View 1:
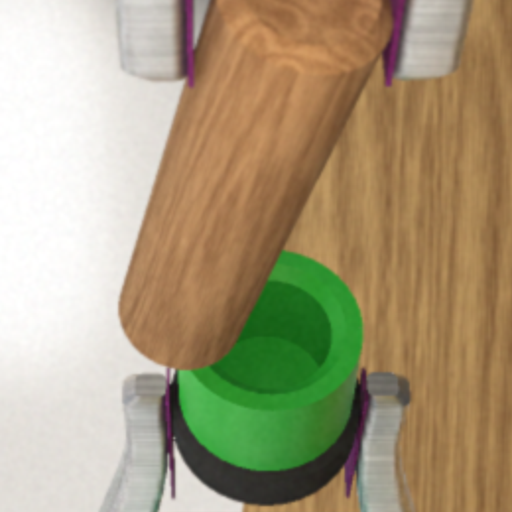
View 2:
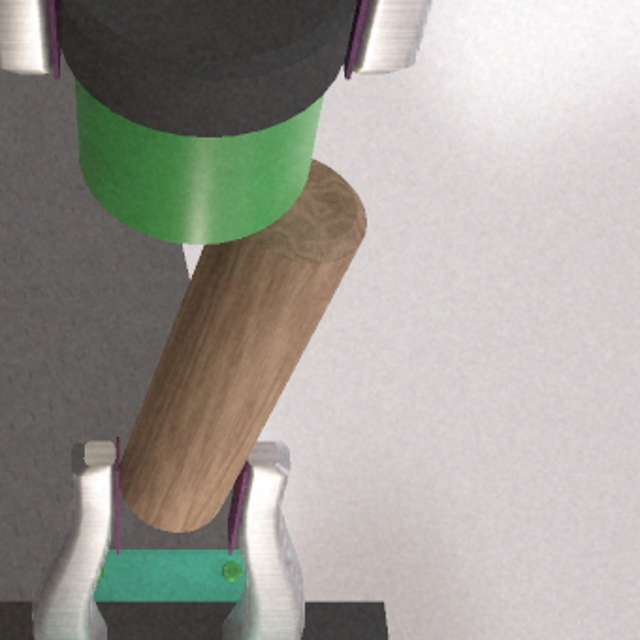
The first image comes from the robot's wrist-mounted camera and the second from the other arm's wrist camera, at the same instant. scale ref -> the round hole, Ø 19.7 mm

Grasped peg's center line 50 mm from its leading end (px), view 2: [207, 402]
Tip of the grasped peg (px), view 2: [301, 196]
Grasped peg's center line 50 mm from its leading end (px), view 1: [251, 135]
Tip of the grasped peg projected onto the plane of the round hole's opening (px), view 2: [308, 163]
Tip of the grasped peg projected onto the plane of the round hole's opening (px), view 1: [179, 340]
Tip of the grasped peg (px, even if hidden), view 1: [178, 316]
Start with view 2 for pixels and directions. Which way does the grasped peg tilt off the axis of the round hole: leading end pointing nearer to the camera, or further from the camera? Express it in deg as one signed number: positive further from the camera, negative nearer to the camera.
7
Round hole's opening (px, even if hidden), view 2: [194, 148]
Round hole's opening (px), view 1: [269, 326]
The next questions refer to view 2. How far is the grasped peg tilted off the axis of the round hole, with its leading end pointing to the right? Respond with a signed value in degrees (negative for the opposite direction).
10
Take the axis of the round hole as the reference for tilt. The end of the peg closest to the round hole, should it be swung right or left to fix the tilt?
It should be swung left.
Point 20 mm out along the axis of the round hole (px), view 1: [274, 254]
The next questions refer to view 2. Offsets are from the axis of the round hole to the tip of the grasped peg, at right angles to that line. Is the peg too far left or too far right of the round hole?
right
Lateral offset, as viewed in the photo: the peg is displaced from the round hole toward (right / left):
Right
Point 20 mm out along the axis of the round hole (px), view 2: [187, 237]
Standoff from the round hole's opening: 7 mm
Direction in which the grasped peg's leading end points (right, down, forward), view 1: [-0.19, 0.53, 0.83]
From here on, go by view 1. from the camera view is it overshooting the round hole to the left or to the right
to the left
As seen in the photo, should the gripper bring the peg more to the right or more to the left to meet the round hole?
It should bring it more to the right.
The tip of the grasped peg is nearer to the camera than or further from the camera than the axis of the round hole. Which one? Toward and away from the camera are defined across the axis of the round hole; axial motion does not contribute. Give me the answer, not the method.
Nearer
